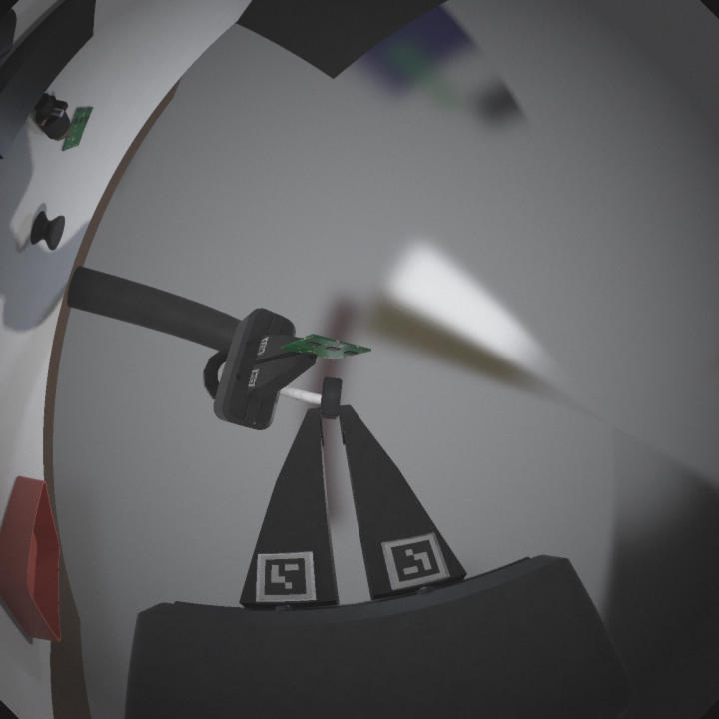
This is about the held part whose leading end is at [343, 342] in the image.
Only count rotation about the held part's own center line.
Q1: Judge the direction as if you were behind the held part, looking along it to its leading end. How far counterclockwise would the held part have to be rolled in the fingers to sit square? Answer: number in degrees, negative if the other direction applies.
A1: 9
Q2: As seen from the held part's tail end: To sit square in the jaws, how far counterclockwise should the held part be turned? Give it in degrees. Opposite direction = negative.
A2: 9
